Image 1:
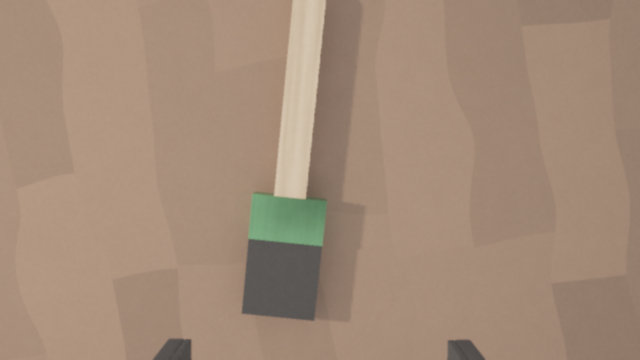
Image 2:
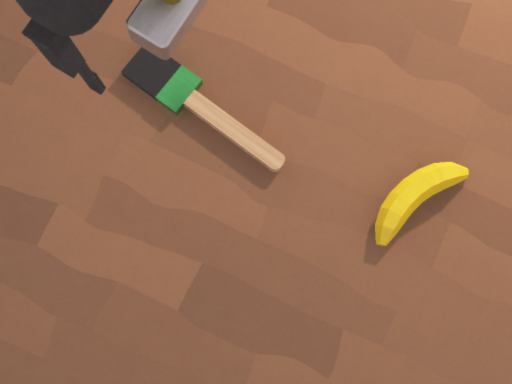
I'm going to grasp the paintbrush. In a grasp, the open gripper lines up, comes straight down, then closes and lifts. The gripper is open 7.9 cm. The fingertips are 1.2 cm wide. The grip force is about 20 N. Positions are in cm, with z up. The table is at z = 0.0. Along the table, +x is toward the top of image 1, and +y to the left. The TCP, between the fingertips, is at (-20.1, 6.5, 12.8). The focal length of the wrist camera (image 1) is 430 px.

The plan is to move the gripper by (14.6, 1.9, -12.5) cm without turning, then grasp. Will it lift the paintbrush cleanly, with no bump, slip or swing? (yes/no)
yes

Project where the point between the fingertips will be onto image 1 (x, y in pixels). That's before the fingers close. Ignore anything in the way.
(286, 4)

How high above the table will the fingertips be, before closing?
0.3 cm

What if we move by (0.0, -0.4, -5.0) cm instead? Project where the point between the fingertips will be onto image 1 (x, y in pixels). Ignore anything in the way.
(328, 299)

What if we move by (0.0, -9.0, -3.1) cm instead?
(553, 317)

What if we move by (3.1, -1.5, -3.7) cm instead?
(357, 234)

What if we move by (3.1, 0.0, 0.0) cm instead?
(319, 258)

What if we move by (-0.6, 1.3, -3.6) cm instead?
(286, 327)
